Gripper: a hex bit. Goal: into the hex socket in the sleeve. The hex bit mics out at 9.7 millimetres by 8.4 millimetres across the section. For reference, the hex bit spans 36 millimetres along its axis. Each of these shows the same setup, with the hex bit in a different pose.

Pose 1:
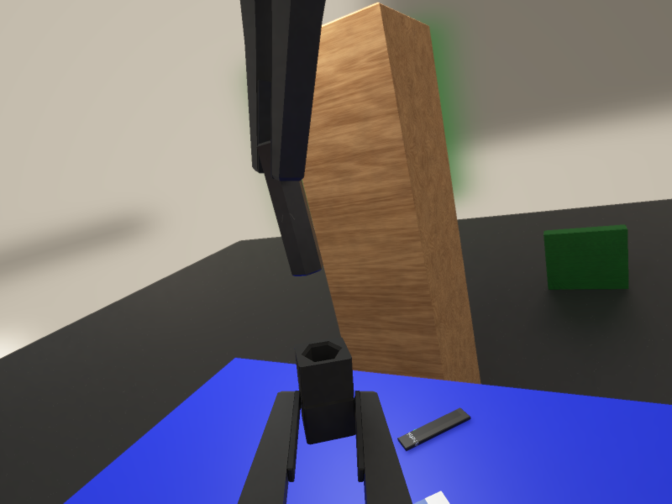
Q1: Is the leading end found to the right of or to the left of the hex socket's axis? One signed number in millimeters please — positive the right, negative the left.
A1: -1.9
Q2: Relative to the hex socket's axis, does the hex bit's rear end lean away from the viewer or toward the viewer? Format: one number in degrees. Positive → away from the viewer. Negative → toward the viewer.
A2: 3
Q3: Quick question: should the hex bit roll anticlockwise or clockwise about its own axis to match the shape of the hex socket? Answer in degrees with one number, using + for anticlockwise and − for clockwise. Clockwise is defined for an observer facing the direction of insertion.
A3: -15
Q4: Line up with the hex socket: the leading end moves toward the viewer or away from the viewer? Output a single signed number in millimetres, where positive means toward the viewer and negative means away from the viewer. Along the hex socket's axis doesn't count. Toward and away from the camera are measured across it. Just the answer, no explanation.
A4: 0.3
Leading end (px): [308, 271]
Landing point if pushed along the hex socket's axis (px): [315, 351]
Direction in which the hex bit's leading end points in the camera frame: [0.23, 0.95, 0.23]
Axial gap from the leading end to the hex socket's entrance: 24.9 mm

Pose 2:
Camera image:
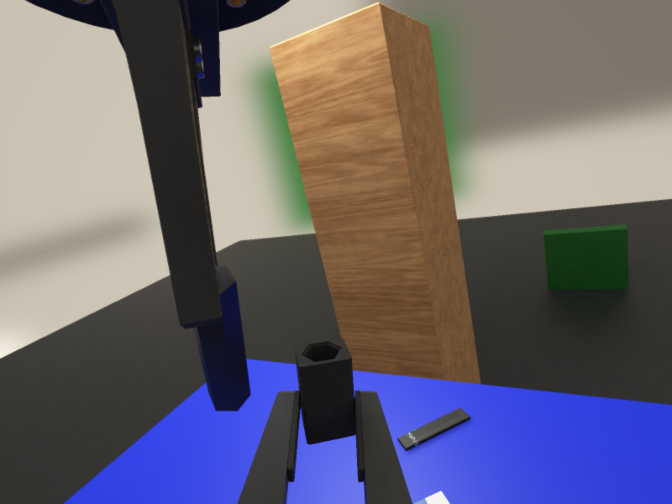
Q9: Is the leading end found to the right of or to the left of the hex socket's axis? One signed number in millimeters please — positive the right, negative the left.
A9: -24.9
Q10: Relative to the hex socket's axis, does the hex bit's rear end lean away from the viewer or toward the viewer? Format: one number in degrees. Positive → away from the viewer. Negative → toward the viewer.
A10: -21
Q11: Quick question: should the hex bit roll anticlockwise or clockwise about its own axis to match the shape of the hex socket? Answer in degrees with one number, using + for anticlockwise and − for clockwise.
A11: 10
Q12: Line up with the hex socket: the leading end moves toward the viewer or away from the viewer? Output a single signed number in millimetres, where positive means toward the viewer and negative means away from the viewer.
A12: -19.6
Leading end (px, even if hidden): [230, 396]
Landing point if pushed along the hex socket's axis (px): [232, 408]
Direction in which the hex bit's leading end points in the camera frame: [-0.05, 0.81, 0.58]
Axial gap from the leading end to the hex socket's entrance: 3.3 mm

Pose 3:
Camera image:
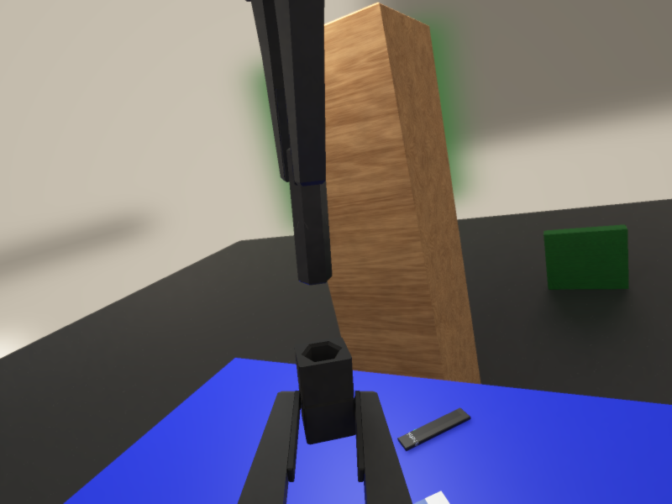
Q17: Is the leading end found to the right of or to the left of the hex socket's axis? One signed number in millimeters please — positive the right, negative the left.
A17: -0.1
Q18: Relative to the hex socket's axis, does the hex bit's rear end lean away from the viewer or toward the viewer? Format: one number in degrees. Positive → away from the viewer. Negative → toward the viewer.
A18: 0
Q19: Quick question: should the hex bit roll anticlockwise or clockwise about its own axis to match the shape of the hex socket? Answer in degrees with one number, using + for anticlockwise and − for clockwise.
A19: 0
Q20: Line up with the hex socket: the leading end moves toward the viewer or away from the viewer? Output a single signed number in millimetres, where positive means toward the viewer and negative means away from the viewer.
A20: -0.2
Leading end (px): [315, 280]
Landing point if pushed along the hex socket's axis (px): [321, 351]
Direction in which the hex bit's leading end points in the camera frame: [0.06, 0.96, 0.27]
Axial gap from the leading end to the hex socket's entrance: 22.3 mm

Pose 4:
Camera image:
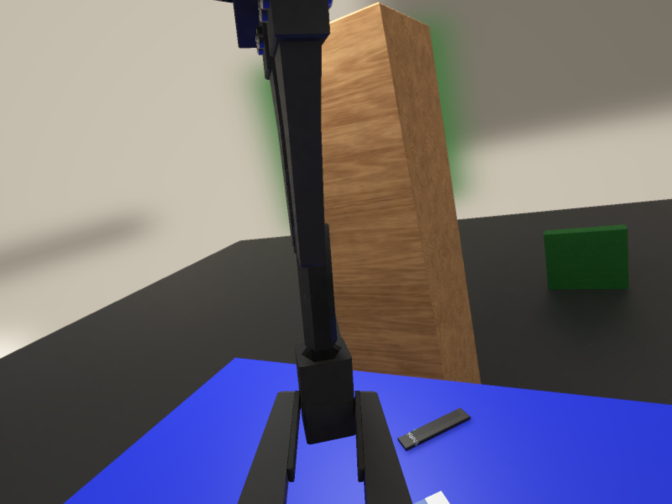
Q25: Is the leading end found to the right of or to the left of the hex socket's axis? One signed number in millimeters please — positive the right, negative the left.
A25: 0.0
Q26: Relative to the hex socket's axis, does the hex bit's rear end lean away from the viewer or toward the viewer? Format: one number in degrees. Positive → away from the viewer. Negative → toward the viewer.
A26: 0
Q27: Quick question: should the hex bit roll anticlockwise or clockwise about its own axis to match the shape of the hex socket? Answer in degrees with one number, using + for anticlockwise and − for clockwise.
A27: 0
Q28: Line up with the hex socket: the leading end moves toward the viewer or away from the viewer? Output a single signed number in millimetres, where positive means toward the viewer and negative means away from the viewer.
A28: 0.0
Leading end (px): [321, 344]
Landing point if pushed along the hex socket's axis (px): [321, 351]
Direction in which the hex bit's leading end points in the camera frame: [0.07, 0.96, 0.27]
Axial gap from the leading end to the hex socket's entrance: 2.1 mm

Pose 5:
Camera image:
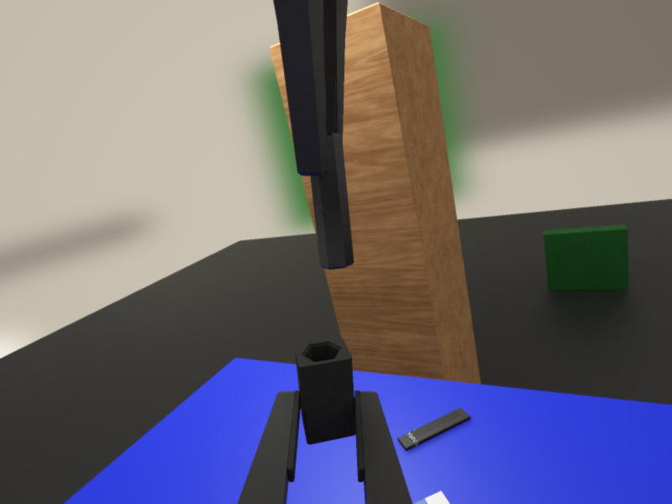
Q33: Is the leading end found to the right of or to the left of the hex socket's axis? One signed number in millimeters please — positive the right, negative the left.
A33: 6.3
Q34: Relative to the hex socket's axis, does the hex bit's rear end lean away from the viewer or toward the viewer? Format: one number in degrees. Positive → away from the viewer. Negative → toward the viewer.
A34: 7
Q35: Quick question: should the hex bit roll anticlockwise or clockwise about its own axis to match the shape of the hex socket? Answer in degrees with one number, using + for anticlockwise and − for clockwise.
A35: 11
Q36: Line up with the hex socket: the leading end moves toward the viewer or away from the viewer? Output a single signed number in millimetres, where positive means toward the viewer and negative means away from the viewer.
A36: 2.1
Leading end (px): [337, 266]
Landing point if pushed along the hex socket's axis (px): [342, 345]
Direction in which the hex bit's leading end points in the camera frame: [0.10, 0.98, 0.15]
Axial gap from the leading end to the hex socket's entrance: 25.2 mm

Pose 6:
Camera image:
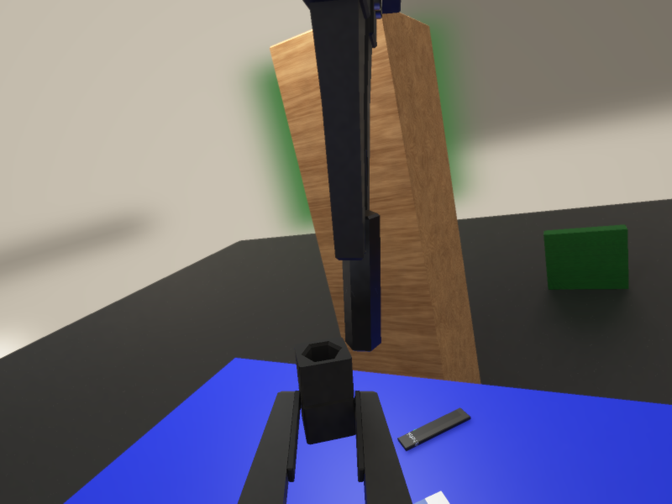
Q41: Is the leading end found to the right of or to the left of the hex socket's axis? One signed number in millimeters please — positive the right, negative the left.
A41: 11.8
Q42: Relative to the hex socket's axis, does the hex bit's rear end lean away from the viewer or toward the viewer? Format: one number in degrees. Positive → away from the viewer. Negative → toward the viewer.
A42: -2
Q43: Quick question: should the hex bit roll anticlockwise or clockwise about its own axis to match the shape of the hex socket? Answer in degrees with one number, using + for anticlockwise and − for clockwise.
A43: 20
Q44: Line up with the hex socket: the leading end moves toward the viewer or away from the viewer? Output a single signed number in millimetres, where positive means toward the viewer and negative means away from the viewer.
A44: -8.6
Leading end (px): [363, 344]
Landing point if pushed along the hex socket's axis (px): [364, 364]
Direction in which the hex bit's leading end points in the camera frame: [0.04, 0.95, 0.30]
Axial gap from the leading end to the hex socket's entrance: 6.0 mm

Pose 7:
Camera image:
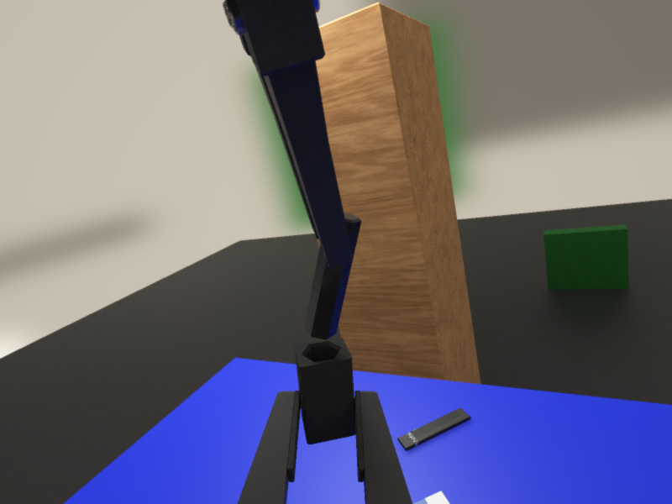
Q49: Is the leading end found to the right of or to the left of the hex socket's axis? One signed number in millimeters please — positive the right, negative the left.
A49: -0.1
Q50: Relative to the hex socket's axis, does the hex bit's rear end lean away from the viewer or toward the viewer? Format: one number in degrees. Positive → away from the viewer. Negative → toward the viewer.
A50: -4
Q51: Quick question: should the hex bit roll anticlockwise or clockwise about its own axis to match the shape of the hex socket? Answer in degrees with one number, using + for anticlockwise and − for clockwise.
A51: 14
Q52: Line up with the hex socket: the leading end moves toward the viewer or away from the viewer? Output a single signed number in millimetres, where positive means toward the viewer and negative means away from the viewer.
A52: 1.7
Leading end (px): [319, 332]
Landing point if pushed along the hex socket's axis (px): [321, 348]
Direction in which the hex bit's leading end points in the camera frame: [-0.20, 0.93, 0.31]
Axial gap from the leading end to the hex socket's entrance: 5.3 mm
